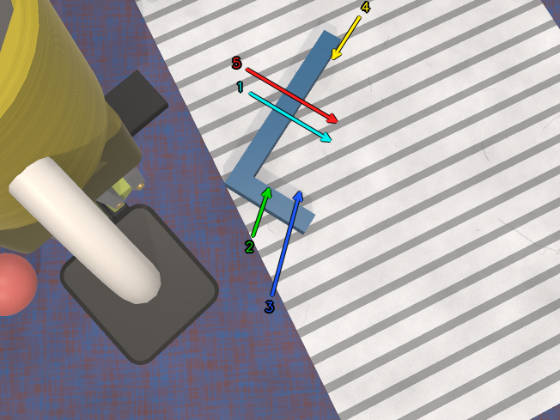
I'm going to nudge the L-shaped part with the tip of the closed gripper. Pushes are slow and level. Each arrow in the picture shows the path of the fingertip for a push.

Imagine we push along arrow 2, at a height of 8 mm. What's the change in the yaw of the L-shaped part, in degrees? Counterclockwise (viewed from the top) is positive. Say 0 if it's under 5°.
0
